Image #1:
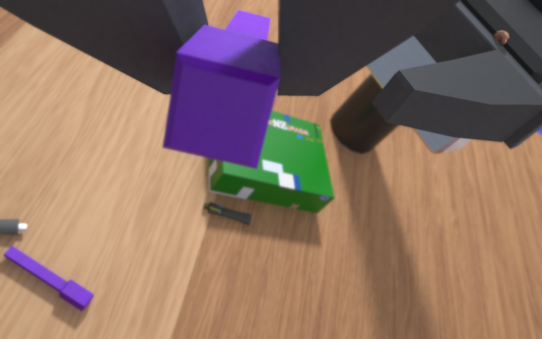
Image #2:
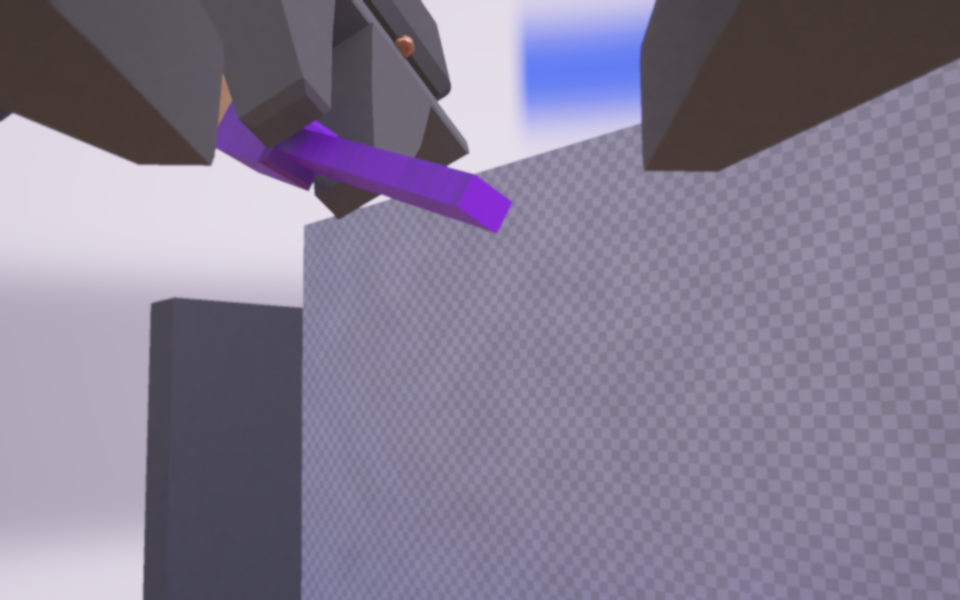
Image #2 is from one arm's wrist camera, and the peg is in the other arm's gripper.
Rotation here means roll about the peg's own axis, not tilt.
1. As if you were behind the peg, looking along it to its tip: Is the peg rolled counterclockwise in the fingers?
No
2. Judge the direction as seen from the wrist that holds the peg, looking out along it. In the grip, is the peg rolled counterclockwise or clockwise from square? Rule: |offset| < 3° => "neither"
Clockwise
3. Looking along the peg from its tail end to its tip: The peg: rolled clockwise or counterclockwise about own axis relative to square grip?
Clockwise
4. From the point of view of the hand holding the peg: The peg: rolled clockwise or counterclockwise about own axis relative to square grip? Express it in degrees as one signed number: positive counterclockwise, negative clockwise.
-13
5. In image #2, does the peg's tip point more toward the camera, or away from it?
Toward
